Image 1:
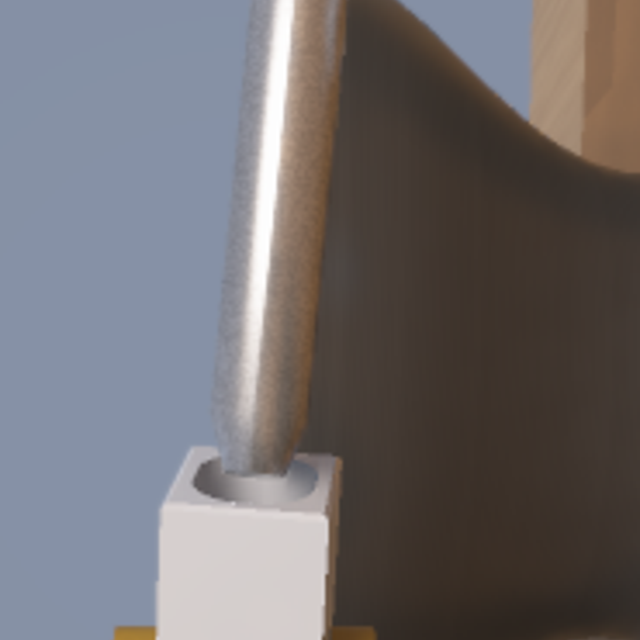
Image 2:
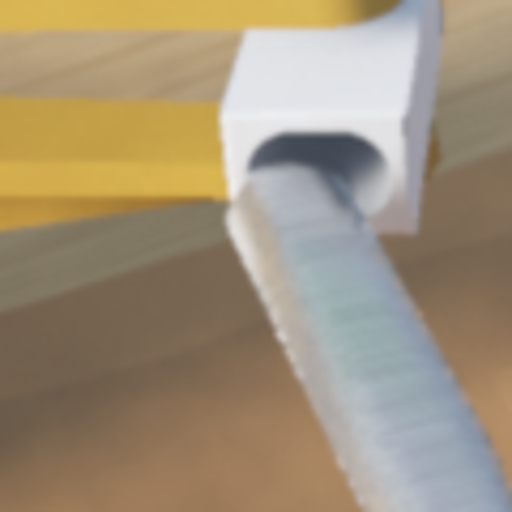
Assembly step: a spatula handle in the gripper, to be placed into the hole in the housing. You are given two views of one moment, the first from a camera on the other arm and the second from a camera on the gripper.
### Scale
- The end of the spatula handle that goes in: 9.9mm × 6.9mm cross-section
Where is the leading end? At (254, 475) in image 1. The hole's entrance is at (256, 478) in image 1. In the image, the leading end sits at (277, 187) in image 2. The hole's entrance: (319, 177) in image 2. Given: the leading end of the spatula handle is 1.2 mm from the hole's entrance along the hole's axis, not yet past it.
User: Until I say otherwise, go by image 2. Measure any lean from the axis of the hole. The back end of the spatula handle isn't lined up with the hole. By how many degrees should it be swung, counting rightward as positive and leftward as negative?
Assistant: -21°
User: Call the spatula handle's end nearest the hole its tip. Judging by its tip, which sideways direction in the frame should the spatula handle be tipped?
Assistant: Right
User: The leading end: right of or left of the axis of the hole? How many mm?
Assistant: 3 mm left
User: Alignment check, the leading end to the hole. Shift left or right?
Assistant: right
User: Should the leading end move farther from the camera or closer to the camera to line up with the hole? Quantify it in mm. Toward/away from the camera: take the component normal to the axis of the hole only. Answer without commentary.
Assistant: 1 mm closer
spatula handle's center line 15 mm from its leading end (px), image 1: (274, 266)
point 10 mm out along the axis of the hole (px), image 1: (262, 344)
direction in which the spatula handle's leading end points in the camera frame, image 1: [-0.10, 0.99, -0.11]
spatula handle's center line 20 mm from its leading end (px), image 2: (345, 317)
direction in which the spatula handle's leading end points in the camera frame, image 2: [-0.39, -0.50, 0.77]
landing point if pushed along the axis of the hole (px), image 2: (279, 179)
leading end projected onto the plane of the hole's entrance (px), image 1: (253, 492)
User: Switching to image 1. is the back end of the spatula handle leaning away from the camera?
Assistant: yes
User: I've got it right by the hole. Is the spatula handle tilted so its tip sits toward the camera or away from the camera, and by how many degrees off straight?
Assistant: Tip toward the camera, 21°
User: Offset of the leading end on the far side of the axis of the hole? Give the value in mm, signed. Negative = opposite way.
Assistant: -3
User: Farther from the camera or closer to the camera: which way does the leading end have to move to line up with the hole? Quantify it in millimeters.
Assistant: 3 mm farther
